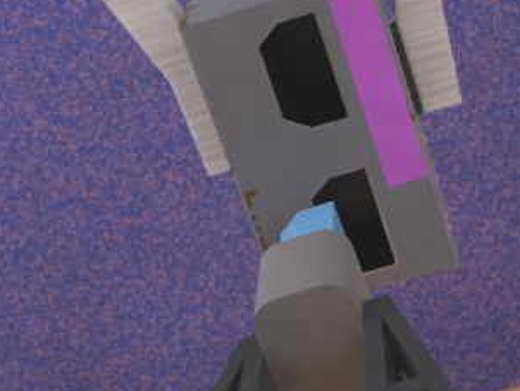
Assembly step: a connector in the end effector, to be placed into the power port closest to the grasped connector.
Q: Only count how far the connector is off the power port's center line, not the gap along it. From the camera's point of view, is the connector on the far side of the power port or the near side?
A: The far side
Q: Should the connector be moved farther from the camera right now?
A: No
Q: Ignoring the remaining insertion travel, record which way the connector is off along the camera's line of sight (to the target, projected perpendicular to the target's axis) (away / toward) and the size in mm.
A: Away, 1.6 mm
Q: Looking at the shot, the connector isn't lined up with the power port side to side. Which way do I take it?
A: Right
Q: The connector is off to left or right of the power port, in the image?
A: Left
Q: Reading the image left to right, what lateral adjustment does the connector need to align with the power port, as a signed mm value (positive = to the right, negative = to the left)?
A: +6.3 mm
